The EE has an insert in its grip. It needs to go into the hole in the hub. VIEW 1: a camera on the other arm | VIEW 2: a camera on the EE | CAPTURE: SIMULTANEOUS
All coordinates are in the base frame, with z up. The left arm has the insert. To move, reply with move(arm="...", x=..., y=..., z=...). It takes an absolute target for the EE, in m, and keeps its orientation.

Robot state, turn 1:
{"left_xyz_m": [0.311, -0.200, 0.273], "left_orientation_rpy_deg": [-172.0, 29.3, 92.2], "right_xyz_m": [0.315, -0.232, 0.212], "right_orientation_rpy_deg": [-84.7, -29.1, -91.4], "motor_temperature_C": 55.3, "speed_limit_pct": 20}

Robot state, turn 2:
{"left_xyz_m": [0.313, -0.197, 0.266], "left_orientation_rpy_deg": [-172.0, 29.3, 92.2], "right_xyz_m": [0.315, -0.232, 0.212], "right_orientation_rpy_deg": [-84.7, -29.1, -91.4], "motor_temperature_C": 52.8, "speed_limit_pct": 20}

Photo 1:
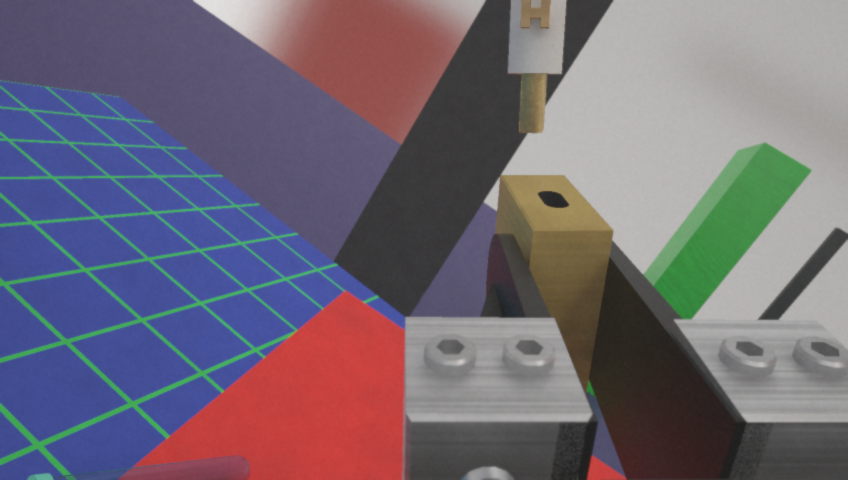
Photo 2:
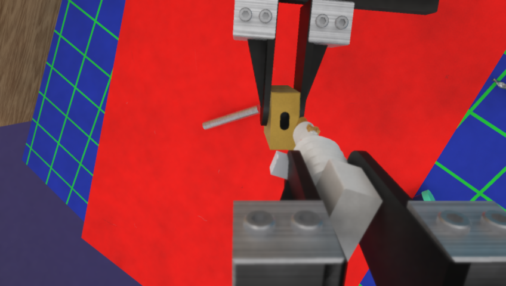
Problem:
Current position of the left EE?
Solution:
[0.313, -0.197, 0.266]
